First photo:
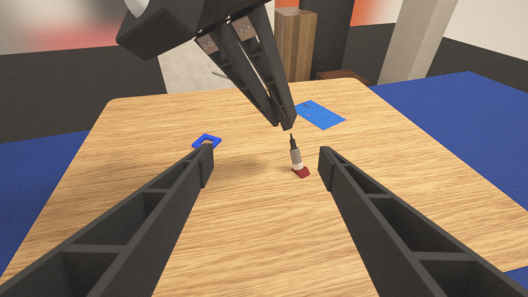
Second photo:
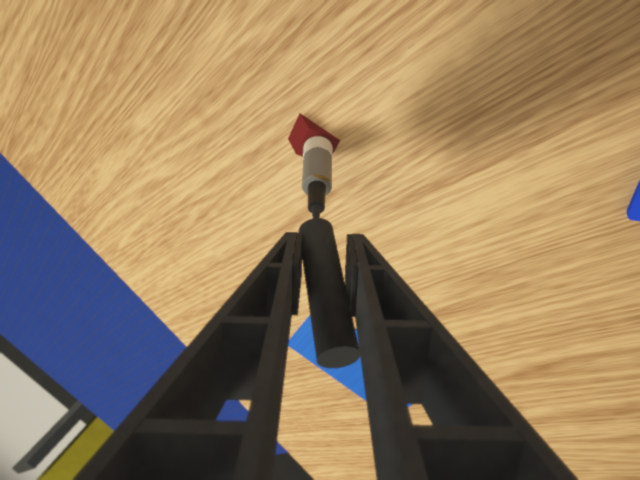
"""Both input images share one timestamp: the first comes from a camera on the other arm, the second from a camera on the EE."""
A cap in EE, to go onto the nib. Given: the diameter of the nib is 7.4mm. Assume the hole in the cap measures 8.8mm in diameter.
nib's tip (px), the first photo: [290, 133]
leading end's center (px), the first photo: [288, 129]
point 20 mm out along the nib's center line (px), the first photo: [287, 117]
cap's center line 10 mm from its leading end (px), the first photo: [285, 121]
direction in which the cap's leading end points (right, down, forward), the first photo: [0.37, 0.90, 0.21]
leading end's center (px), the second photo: [315, 229]
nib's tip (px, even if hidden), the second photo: [315, 222]
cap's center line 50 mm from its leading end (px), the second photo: [338, 357]
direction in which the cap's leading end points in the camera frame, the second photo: [-0.14, -0.73, 0.67]
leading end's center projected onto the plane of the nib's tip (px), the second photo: [315, 216]
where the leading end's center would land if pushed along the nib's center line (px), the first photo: [289, 134]
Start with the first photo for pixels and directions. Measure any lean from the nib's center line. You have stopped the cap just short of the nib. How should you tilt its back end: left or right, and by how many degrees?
Right, 8°
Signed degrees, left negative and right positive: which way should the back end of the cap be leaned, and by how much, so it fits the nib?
+8°
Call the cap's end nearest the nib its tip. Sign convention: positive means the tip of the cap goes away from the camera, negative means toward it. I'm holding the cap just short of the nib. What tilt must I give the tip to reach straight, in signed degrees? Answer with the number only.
4
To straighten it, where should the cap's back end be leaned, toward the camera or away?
It should be leaned toward the camera.
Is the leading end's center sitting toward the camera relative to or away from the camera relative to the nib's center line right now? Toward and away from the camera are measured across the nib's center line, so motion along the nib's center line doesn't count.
toward
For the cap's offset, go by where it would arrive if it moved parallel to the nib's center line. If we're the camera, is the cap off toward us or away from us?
toward us
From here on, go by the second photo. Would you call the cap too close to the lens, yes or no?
Yes
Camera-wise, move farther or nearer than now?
Farther
